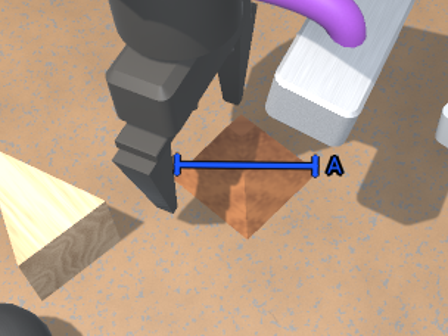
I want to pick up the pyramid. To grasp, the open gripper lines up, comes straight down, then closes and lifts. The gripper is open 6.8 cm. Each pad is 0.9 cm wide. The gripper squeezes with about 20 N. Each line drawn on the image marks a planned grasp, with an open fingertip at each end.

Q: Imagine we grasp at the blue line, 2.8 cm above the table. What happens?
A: It slips out as the fingers close.
